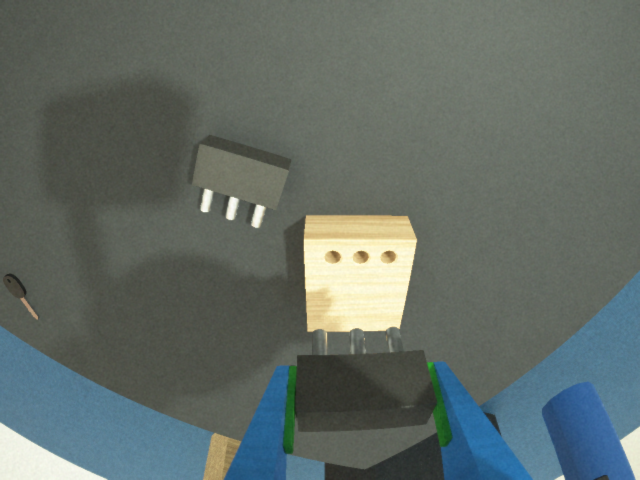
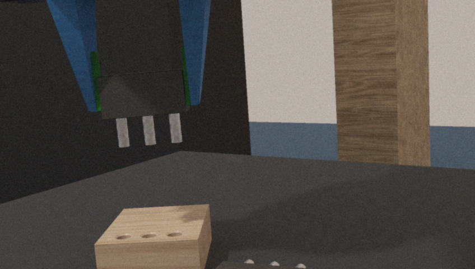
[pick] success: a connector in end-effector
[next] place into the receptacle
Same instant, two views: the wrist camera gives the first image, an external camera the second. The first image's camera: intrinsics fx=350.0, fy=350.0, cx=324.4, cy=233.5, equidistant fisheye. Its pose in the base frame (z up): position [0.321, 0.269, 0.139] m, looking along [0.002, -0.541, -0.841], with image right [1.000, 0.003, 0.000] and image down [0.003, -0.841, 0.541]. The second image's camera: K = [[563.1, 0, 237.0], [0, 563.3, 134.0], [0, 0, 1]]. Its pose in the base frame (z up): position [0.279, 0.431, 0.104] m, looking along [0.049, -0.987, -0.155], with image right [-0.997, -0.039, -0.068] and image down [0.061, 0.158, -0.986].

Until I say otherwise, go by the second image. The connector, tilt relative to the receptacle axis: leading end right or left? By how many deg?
Right, 1°
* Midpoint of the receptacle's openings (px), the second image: (149, 234)
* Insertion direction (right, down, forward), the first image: [0.00, -0.54, 0.84]
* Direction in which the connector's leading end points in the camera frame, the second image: [0.09, 0.99, 0.14]
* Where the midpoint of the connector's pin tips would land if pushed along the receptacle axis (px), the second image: (159, 235)
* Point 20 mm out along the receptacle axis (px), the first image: (365, 289)
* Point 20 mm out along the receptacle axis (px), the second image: (145, 193)
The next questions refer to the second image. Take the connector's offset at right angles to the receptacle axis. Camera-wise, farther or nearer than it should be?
Nearer
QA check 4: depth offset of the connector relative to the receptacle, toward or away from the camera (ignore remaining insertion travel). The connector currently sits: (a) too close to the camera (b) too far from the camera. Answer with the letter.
a
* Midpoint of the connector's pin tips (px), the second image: (150, 144)
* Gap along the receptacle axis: 43.0 mm
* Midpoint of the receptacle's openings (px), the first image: (360, 258)
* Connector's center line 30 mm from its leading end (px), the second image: (143, 77)
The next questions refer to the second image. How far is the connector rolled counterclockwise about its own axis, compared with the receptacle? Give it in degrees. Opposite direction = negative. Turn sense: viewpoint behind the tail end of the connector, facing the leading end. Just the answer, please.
0
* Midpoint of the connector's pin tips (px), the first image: (356, 332)
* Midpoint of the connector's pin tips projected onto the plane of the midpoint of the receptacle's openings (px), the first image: (349, 255)
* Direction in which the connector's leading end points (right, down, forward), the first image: [-0.02, -0.55, 0.84]
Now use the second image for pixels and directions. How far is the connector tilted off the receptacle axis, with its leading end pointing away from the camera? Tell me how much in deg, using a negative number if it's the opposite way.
-1
